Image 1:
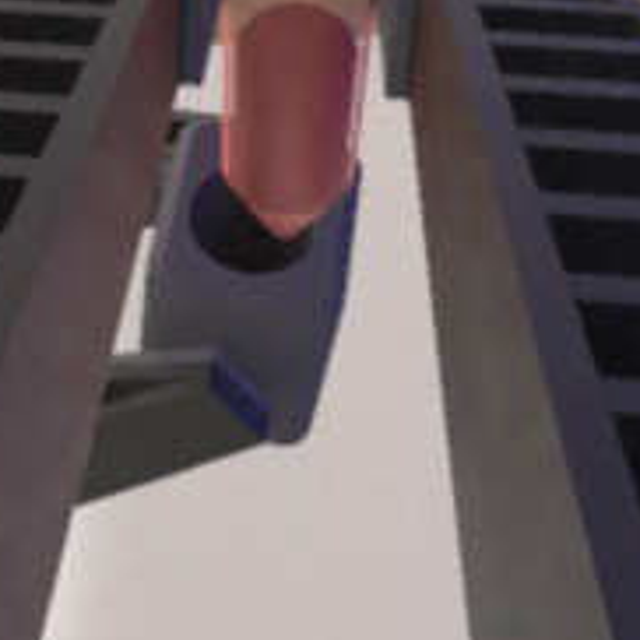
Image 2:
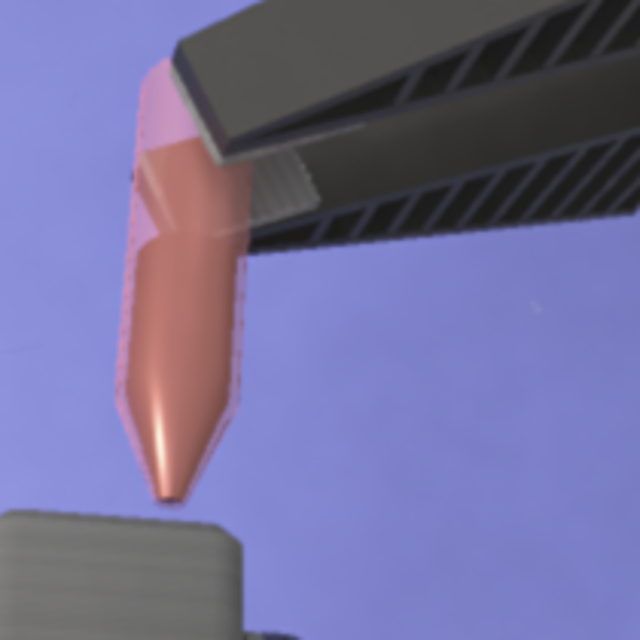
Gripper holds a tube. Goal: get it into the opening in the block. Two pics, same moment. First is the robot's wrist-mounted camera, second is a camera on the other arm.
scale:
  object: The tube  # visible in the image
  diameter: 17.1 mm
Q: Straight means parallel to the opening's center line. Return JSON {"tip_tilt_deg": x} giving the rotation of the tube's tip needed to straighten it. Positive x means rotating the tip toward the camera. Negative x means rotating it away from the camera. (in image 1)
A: {"tip_tilt_deg": 2}

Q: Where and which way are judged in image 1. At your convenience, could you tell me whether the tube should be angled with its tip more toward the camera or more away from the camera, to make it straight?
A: Toward

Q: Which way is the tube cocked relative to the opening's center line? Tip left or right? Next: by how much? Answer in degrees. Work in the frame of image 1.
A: Right, 4°

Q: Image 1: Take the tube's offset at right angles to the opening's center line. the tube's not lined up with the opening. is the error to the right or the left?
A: to the right

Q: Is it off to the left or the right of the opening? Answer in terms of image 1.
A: right

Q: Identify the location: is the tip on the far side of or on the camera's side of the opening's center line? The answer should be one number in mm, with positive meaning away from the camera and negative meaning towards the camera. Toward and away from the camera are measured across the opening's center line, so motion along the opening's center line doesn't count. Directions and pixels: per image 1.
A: -7

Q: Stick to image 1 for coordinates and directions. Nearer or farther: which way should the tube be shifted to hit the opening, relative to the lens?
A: Farther
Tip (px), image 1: (285, 223)
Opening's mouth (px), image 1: (253, 217)
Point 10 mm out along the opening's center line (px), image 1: (260, 176)
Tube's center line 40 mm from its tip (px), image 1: (297, 35)
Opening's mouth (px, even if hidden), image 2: (118, 556)
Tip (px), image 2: (169, 503)
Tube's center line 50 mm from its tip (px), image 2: (191, 188)
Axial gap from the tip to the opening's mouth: 10 mm
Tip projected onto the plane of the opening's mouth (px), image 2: (168, 575)
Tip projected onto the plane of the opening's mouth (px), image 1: (276, 265)

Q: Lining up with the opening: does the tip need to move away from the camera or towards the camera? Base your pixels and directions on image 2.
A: Towards

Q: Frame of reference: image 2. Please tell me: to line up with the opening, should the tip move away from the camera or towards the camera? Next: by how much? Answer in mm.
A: Towards, 5 mm

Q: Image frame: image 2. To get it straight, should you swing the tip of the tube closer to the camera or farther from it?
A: closer
